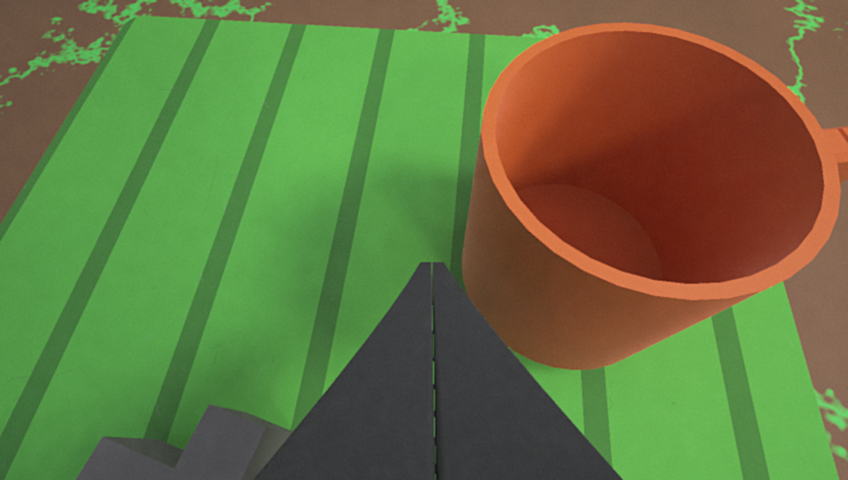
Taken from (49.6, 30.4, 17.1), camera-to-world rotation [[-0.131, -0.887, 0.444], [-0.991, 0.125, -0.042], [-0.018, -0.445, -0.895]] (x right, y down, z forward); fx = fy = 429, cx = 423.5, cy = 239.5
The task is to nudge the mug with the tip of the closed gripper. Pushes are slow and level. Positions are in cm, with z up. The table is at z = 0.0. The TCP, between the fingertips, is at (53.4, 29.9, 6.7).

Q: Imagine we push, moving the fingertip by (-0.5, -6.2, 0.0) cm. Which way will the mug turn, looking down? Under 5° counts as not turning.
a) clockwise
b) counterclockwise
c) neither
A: b

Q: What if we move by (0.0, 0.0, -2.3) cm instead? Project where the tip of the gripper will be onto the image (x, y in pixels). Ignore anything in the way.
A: (432, 311)
